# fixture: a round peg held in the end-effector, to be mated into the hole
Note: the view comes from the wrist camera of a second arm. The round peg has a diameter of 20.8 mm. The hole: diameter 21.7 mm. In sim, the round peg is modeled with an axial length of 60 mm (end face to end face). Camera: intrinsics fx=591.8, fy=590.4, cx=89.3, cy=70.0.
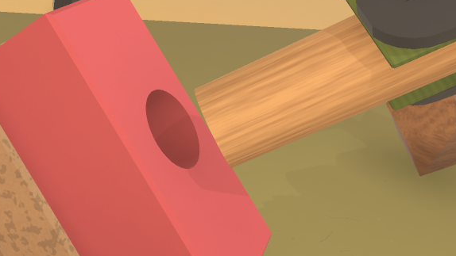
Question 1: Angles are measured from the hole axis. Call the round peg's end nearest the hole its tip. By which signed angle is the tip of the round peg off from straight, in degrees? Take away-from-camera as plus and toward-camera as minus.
-21°
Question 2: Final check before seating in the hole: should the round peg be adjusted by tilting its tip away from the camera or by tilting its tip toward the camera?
It should be adjusted by tilting its tip 21° away from the camera.
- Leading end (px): (213, 128)
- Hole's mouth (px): (173, 128)
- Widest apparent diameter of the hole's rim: 86 px
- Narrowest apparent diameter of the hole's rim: 42 px
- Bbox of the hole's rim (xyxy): [145, 89, 199, 168]
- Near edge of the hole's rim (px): (153, 137)
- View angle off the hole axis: 61°
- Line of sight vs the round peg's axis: 85°
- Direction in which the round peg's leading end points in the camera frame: [-0.87, 0.43, 0.22]
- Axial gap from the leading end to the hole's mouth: 10.1 mm
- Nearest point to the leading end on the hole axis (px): (206, 112)
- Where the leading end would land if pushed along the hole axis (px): (180, 143)
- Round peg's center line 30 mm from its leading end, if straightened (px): (328, 75)
